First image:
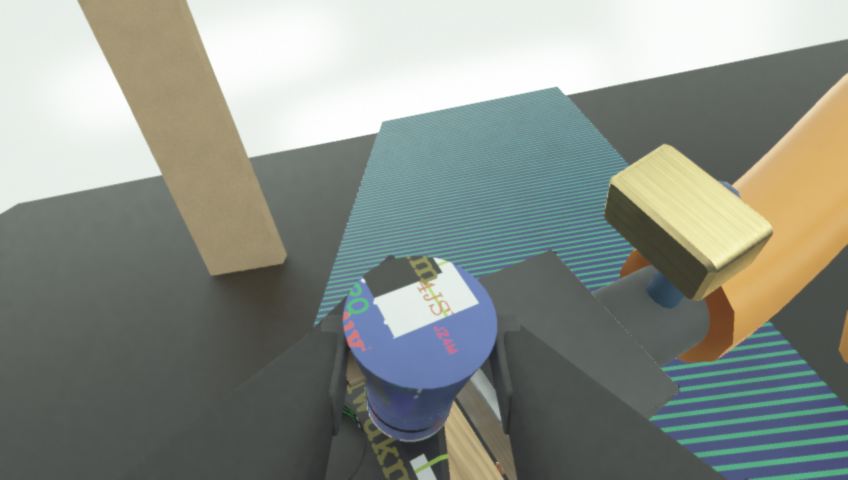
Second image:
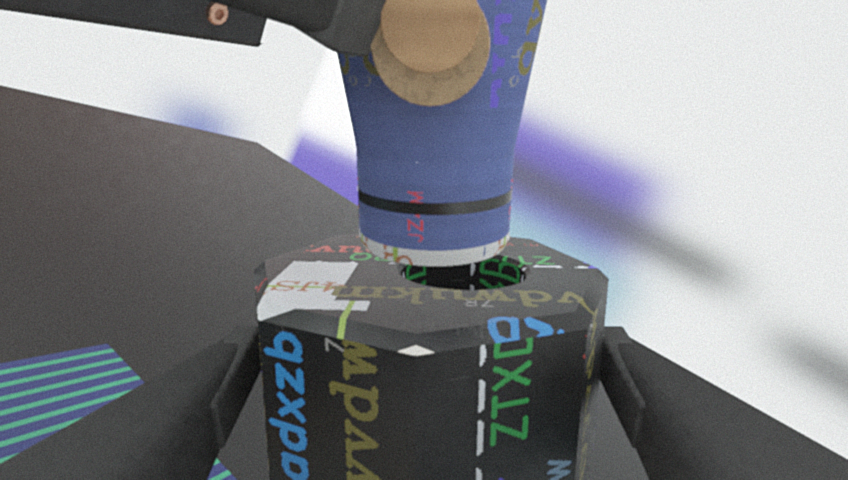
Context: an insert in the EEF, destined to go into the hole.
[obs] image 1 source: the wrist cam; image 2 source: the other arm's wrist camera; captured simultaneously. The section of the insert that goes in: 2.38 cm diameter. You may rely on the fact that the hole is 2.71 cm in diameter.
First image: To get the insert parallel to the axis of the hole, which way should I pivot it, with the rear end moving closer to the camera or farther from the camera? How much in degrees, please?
Closer, 1°

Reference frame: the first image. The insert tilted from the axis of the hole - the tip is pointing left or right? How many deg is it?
Left, 5°

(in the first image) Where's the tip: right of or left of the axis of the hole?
Right
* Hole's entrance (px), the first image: (317, 443)
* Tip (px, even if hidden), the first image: (409, 400)
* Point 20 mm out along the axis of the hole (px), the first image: (305, 419)
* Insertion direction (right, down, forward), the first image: [-0.01, 0.63, 0.78]
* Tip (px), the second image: (434, 240)
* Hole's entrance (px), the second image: (463, 268)
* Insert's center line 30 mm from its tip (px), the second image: (435, 40)
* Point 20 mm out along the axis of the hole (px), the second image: (465, 176)
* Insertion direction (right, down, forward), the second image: [-0.01, 0.97, 0.23]
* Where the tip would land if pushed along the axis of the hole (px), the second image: (433, 315)
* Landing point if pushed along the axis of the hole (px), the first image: (409, 416)
